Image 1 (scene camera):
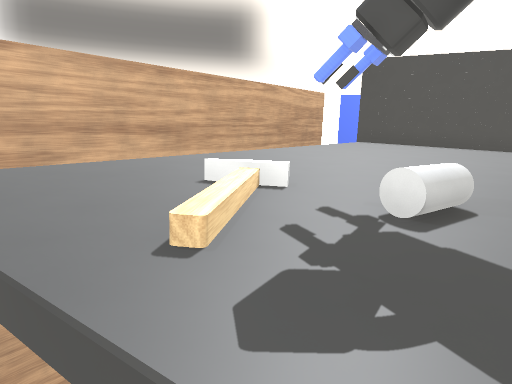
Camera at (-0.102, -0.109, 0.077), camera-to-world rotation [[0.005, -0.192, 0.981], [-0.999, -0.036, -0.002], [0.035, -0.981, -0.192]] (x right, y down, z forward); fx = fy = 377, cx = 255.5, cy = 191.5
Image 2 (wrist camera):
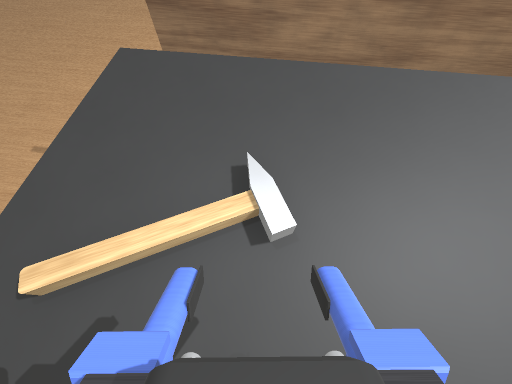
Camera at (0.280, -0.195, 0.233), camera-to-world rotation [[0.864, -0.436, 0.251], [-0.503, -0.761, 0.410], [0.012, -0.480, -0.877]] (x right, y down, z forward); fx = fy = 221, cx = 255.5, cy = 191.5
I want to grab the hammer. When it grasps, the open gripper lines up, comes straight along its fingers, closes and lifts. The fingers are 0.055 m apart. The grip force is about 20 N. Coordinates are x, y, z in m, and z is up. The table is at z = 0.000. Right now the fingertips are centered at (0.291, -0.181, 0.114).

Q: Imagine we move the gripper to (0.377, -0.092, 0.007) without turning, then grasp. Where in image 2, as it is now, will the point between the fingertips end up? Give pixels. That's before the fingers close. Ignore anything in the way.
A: (279, 182)

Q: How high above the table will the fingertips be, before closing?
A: 0.007 m

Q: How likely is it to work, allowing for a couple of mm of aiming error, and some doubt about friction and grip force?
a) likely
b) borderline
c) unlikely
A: c

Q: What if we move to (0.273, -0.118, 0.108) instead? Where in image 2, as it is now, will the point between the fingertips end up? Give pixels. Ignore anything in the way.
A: (182, 199)

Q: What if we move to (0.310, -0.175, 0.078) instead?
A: (275, 259)

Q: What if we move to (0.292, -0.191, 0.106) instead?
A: (268, 293)

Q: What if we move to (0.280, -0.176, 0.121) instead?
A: (232, 274)

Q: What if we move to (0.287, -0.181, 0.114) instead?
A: (250, 277)

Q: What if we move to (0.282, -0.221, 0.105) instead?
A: (283, 365)

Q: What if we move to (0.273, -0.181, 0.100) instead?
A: (228, 295)

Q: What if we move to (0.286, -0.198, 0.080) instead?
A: (262, 312)
